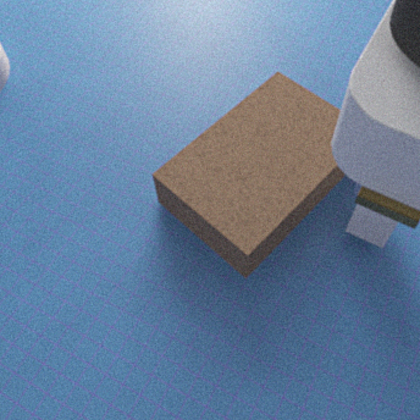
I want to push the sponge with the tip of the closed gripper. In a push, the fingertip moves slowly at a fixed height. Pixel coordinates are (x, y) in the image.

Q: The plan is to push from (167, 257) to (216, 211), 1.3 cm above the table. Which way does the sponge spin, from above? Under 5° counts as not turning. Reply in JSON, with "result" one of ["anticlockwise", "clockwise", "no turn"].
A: {"result": "no turn"}
